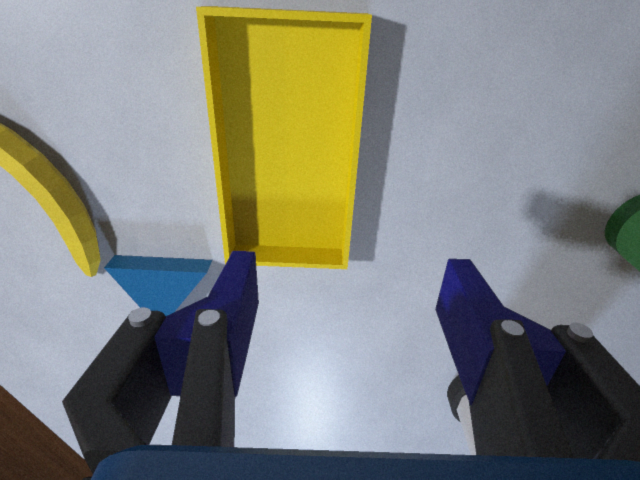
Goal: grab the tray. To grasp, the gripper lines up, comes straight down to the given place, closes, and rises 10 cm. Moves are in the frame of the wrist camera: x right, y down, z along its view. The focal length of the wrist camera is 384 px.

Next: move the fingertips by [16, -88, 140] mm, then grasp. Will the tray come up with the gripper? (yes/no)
yes

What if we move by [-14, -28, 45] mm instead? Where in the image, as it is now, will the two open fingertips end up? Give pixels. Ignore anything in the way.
[241, 202] and [374, 207]

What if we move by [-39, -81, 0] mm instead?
[127, 13] and [311, 20]
